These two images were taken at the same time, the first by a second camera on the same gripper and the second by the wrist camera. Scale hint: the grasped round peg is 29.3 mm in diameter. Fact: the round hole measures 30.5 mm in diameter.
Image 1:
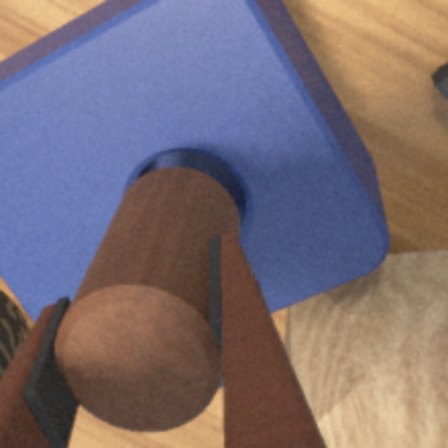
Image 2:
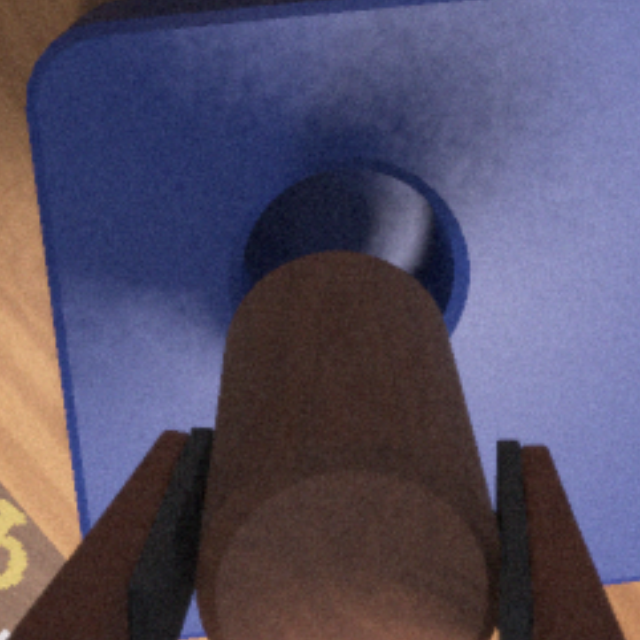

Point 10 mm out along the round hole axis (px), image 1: (182, 227)
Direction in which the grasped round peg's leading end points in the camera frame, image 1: [0.15, -0.27, 0.95]
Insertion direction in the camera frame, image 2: [-0.09, -0.15, 0.98]
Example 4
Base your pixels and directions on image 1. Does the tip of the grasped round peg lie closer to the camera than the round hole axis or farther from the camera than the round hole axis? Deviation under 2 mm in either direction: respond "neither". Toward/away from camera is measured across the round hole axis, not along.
Closer
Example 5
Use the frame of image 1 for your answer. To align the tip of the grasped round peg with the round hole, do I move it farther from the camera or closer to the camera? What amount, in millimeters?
6 mm farther
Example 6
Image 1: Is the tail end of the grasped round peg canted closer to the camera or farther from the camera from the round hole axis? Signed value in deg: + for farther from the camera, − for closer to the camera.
-5
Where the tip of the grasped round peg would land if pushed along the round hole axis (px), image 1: (188, 187)
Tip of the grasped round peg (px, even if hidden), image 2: (337, 352)
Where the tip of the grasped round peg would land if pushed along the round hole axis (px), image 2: (329, 313)
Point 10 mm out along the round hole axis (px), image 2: (354, 296)
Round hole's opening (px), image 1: (187, 207)
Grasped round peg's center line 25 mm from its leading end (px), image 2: (342, 438)
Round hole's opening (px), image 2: (349, 276)
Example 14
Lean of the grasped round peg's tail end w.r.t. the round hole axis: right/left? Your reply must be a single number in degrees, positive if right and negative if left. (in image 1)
-1
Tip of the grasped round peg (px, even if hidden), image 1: (179, 221)
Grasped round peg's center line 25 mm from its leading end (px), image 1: (163, 273)
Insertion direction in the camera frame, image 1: [0.15, -0.35, 0.92]
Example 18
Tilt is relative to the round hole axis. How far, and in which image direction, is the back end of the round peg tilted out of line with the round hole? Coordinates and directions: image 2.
3° to the left
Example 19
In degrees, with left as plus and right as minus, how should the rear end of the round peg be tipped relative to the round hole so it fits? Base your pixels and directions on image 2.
-3°
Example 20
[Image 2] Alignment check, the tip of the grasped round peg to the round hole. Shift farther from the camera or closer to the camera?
Closer
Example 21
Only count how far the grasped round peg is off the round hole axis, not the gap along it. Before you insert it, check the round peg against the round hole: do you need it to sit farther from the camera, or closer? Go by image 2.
Closer
